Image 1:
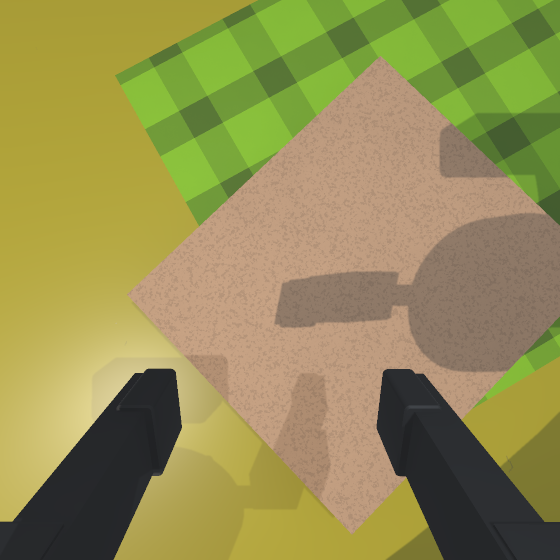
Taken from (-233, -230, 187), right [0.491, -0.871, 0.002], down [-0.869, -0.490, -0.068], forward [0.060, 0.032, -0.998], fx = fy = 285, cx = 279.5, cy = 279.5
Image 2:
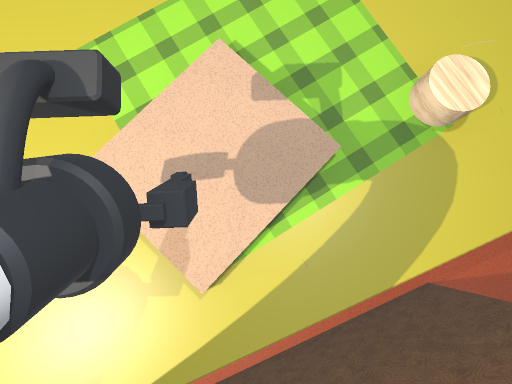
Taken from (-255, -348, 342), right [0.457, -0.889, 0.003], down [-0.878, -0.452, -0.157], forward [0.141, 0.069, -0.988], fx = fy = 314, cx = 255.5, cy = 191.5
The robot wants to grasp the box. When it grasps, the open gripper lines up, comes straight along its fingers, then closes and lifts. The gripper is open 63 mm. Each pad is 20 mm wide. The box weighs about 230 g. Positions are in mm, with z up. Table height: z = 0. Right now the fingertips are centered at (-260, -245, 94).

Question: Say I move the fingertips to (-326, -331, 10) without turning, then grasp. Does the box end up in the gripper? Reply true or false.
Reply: false

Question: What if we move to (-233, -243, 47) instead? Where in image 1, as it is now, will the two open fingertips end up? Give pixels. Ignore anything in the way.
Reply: (239, 314) and (368, 314)

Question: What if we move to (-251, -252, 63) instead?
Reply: (231, 361) and (379, 362)

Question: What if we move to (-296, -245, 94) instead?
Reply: (119, 504) and (324, 504)

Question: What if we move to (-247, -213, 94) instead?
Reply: (114, 314) and (310, 314)
